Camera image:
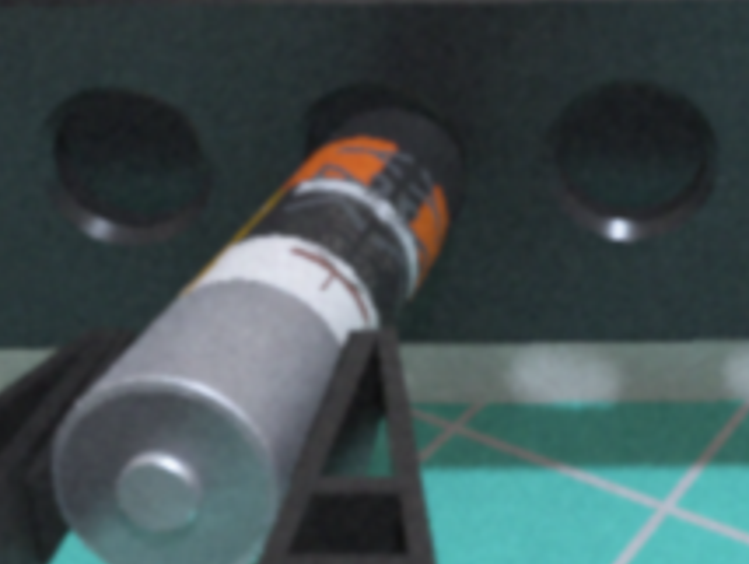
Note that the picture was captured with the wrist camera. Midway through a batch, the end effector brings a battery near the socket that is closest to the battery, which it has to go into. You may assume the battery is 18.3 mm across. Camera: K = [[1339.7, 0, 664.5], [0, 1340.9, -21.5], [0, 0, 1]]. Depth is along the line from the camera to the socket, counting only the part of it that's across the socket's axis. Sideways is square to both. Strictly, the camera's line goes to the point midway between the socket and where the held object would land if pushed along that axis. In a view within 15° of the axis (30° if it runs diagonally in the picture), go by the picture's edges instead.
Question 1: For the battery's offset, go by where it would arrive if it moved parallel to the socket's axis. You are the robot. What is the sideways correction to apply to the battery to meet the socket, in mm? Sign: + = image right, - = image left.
-2.7 mm

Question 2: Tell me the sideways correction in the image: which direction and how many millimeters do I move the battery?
Left, 2.7 mm

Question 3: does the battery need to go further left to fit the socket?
yes

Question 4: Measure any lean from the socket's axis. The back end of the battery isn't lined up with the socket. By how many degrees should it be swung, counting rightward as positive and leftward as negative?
+6°

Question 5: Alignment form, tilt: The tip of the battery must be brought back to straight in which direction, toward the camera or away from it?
The tip must be brought back 3° toward the camera.

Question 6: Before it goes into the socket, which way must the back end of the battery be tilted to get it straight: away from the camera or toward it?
The back end must be tilted 3° away from the camera.

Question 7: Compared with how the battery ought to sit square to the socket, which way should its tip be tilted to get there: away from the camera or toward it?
Toward it
